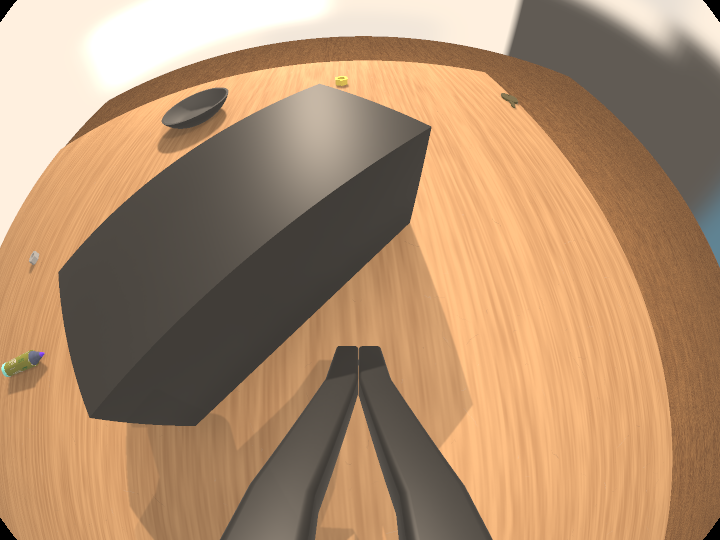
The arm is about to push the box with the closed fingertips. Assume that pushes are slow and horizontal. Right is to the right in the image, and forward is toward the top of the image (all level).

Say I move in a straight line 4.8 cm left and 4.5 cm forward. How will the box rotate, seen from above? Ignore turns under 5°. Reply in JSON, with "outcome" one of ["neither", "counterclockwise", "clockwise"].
{"outcome": "neither"}
